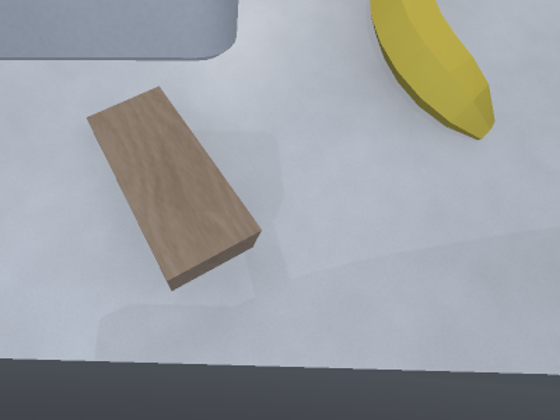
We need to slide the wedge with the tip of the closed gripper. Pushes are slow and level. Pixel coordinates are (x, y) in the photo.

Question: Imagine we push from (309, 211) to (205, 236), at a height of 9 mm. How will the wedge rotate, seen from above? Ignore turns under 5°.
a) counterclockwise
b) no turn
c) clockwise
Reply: c
